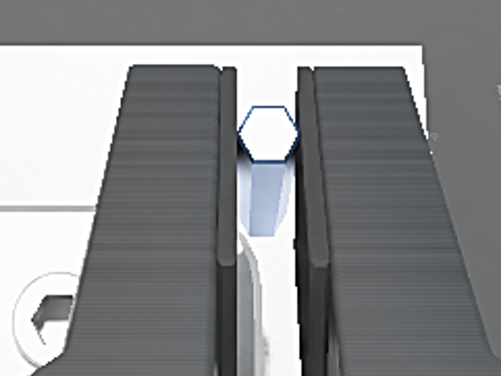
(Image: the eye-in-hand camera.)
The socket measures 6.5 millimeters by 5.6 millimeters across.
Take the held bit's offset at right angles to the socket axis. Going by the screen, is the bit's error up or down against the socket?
The error is up on the screen.
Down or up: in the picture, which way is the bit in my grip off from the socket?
up
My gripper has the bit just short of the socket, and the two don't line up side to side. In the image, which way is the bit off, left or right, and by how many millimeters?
Right, 24 mm
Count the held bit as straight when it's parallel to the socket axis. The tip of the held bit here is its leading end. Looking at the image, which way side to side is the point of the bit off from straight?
Right
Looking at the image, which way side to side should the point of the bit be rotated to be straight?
Left
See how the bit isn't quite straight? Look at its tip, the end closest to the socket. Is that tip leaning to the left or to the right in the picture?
Right
